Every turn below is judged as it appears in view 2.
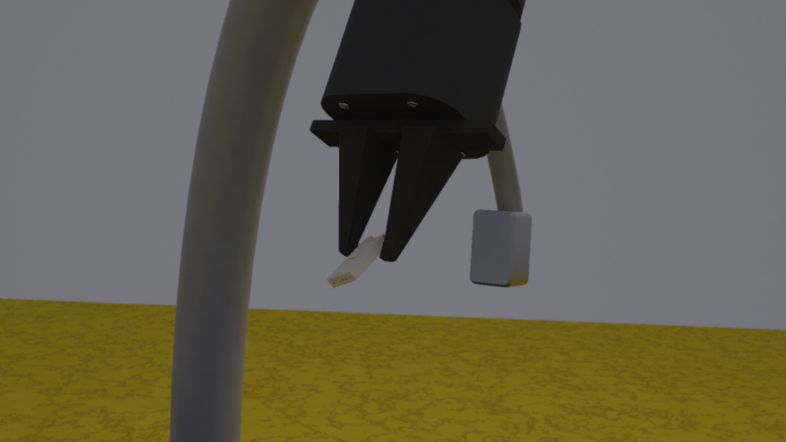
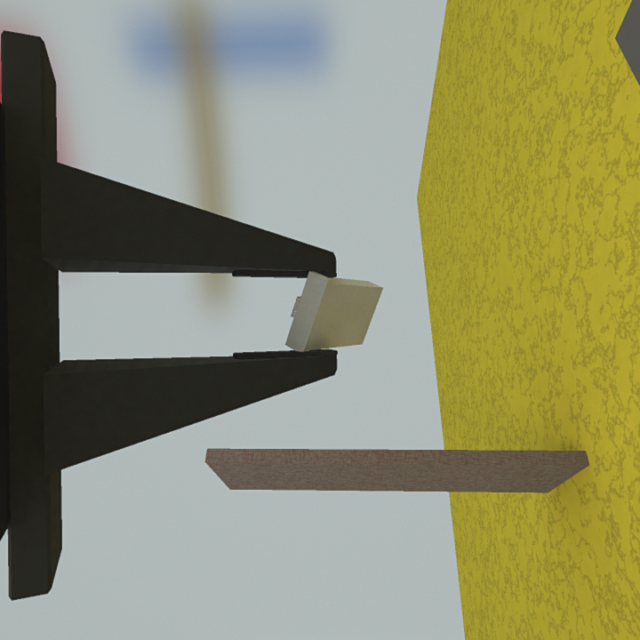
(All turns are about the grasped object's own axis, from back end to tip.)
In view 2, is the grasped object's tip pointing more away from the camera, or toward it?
Away
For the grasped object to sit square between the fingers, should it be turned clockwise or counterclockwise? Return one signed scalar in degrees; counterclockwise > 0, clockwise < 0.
23
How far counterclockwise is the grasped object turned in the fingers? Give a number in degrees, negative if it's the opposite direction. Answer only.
-23
